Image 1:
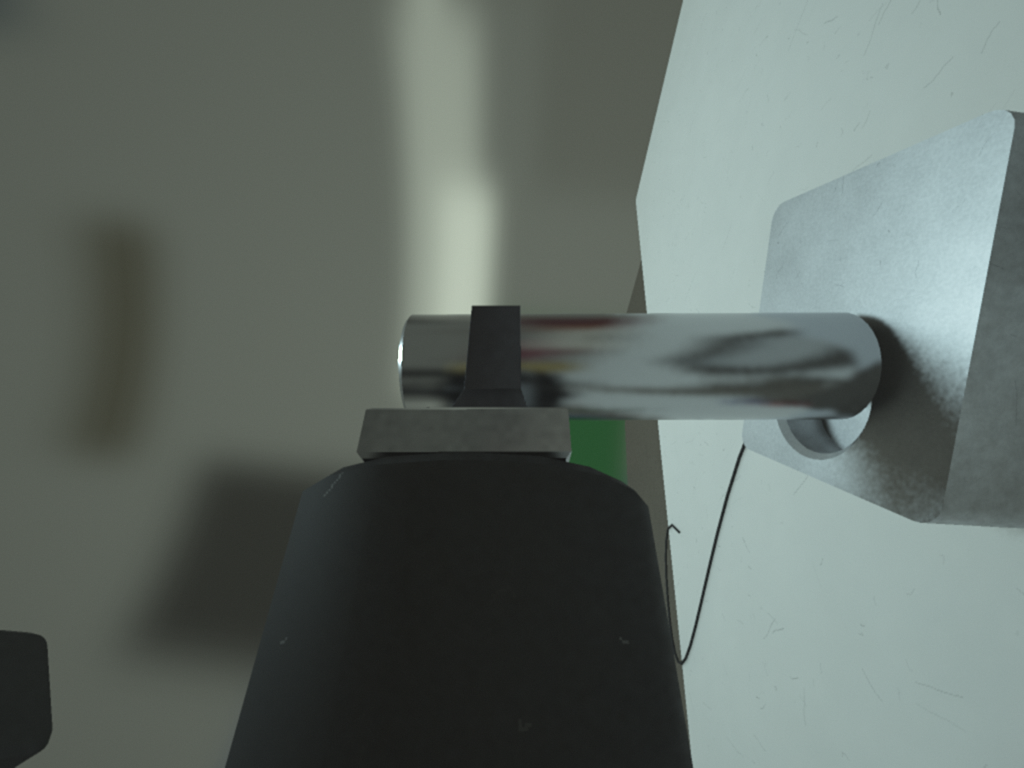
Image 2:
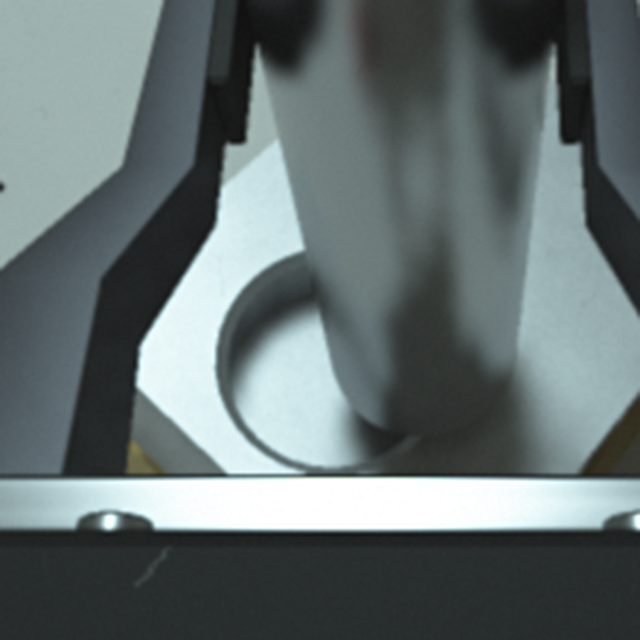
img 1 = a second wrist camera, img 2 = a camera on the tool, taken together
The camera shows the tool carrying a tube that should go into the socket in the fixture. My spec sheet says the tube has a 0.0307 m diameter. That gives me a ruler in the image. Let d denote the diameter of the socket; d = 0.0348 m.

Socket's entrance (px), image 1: [816, 397]
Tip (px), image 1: [837, 366]
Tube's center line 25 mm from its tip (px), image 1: [750, 366]
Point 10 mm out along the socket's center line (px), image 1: [786, 394]
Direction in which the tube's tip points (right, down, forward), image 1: [1.00, 0.00, -0.01]
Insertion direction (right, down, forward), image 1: [0.99, 0.08, 0.08]
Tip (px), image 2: [423, 342]
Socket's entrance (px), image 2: [334, 355]
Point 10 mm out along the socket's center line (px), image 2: [337, 332]
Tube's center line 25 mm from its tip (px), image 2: [419, 281]
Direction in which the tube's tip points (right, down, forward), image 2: [0.00, 0.56, 0.83]
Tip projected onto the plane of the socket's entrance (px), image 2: [421, 349]
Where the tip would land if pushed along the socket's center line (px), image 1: [847, 366]

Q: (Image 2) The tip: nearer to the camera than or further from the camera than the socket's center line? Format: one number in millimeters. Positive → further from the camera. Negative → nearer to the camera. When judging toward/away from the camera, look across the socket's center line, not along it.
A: 4

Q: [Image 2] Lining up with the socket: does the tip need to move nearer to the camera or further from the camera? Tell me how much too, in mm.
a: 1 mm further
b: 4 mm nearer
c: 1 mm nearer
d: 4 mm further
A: b

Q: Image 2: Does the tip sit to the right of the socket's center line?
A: Yes

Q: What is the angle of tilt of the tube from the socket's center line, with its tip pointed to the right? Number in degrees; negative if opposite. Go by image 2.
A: 7

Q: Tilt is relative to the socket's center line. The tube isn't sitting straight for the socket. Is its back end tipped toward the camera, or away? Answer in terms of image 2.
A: Toward

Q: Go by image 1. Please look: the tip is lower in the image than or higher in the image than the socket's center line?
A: Higher

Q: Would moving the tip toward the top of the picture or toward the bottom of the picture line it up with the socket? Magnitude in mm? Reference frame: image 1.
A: 10 mm down
